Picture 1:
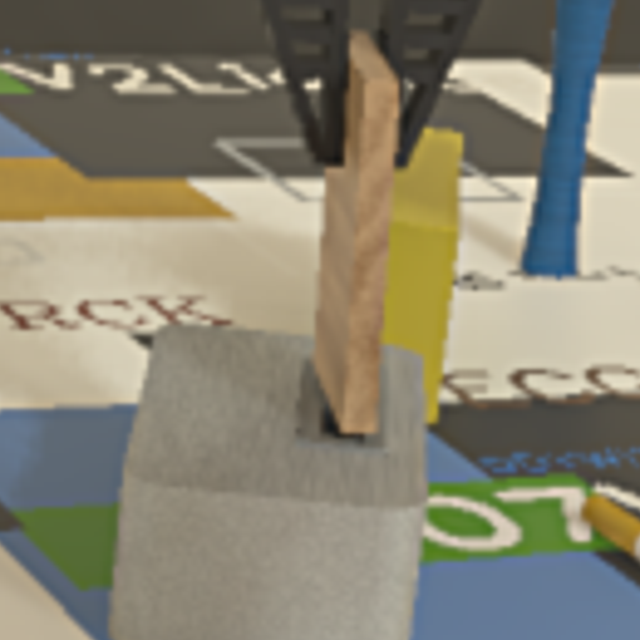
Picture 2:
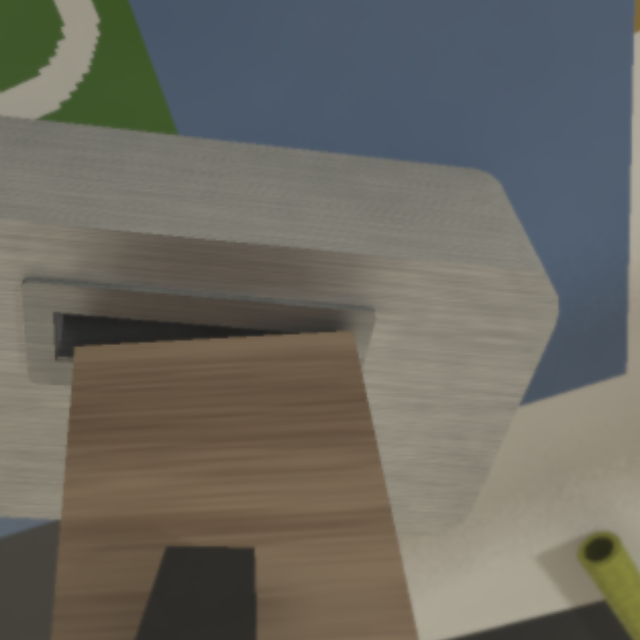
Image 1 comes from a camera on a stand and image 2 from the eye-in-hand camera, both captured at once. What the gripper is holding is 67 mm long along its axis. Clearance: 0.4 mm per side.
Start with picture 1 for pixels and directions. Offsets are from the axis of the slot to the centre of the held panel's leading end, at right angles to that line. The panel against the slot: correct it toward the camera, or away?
away
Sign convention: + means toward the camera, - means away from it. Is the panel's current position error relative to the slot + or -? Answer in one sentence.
The error is +.
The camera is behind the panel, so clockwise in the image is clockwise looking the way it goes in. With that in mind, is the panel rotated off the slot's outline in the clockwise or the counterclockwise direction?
It's rotated off in the counterclockwise direction.
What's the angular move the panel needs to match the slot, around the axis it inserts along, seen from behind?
8.8 degrees clockwise
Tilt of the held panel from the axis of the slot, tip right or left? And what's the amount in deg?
Right, 2.7°
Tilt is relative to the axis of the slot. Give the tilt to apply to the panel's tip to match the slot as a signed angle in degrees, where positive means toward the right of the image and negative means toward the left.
-2.7°
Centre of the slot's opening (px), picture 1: [343, 401]
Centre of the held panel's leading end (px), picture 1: [343, 398]
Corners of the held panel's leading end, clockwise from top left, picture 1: [312, 364], [344, 364], [375, 434], [342, 433]
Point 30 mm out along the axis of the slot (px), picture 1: [360, 253]
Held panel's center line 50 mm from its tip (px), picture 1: [359, 146]
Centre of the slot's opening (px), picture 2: [199, 348]
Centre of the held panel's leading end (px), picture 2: [215, 355]
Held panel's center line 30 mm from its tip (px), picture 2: [224, 497]
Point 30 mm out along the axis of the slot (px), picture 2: [206, 480]
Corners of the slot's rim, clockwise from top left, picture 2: [56, 315], [339, 338], [329, 379], [58, 358]
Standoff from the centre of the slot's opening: 1.5 mm
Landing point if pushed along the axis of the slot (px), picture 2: [214, 350]
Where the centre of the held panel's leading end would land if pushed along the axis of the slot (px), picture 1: [342, 405]
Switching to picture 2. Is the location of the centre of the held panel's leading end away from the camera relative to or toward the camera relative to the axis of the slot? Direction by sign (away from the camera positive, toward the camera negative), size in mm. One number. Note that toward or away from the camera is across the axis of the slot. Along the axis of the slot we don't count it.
+0.4
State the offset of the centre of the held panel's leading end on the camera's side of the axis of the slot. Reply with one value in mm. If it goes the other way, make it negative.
-0.4
